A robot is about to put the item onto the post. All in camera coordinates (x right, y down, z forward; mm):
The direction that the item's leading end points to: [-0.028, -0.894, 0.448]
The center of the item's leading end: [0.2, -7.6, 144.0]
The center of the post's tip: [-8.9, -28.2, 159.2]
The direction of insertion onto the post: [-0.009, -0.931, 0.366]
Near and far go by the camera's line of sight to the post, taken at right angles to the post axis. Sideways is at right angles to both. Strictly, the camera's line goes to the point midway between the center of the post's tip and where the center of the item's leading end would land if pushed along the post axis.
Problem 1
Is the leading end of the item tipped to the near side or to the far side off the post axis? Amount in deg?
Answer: 5.2 degrees to the far side
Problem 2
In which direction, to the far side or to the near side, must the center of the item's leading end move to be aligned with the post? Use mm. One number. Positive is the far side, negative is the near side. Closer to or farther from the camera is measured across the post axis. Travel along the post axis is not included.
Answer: +6.9
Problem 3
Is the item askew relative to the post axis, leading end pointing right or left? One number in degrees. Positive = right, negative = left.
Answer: -0.9
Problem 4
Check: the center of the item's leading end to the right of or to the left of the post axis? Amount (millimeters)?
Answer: 8.6 mm right
